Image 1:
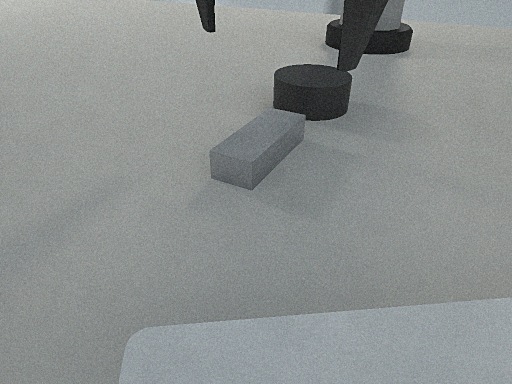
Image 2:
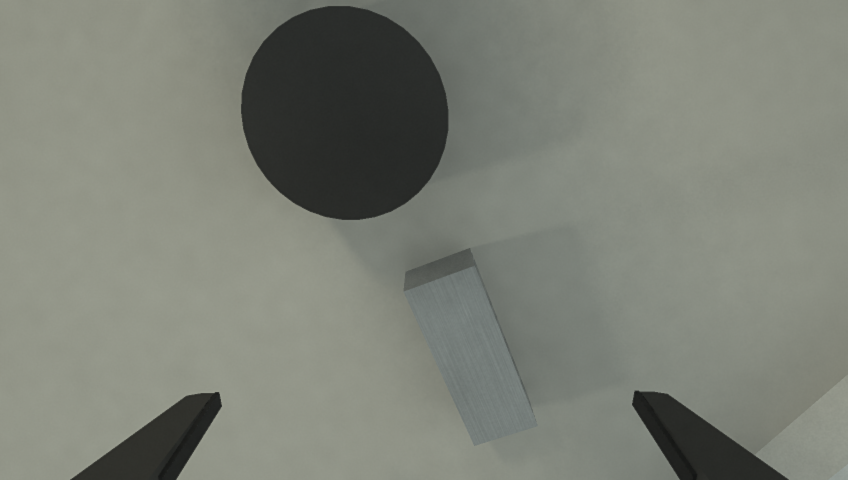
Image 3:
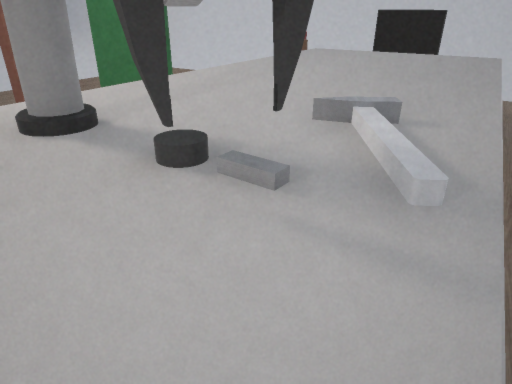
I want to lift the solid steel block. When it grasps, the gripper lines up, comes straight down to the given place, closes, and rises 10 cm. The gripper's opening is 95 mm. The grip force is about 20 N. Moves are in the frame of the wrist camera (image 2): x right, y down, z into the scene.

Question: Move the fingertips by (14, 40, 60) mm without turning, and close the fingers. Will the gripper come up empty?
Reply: Yes.

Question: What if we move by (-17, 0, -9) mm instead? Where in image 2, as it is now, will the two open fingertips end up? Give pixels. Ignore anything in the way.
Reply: (121, 413) and (570, 411)
